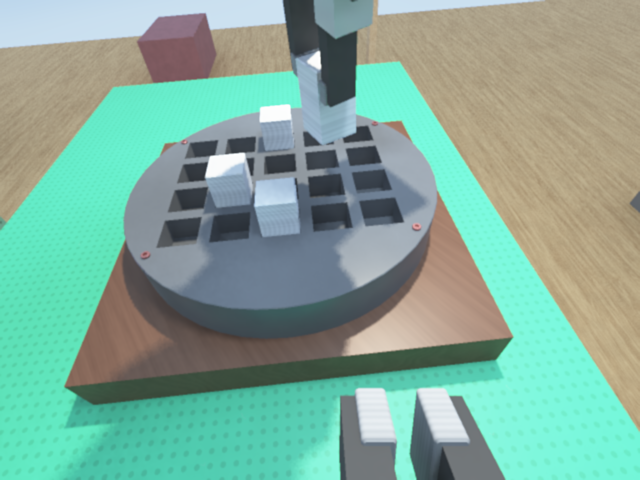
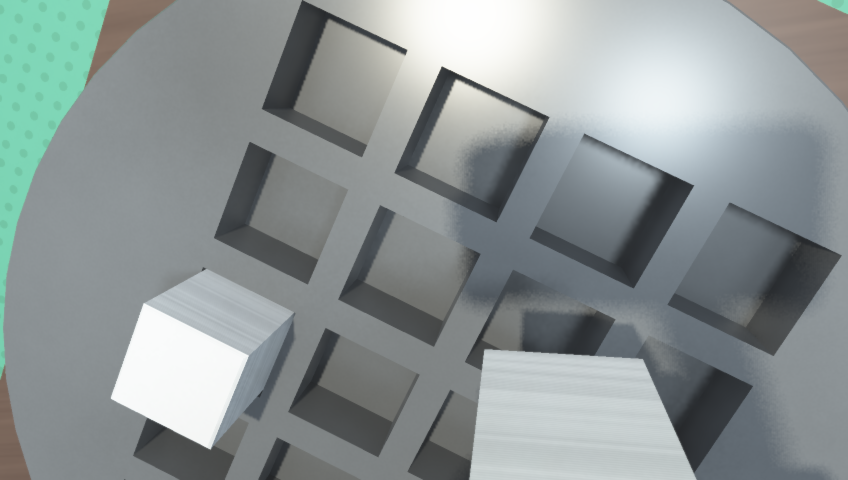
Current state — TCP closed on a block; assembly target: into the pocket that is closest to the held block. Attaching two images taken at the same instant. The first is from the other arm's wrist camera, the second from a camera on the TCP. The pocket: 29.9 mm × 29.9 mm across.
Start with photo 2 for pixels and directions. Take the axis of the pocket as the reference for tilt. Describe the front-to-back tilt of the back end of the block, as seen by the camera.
Leaning away from the camera
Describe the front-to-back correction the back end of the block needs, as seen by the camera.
Leaning toward the camera
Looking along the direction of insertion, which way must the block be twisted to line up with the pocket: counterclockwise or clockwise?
clockwise
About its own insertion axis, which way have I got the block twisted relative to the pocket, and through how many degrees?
Counterclockwise, through 24 degrees.
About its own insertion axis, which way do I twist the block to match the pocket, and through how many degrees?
Clockwise, through 24 degrees.
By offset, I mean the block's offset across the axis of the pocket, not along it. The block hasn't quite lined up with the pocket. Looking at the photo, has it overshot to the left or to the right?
It has overshot to the right.
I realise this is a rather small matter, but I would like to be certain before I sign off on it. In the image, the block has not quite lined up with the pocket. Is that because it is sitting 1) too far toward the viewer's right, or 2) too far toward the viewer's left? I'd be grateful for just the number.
1
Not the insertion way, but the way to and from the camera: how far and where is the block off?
4.0 mm too close to the camera
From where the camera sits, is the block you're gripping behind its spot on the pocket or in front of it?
In front
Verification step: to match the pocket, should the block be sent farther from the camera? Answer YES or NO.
YES
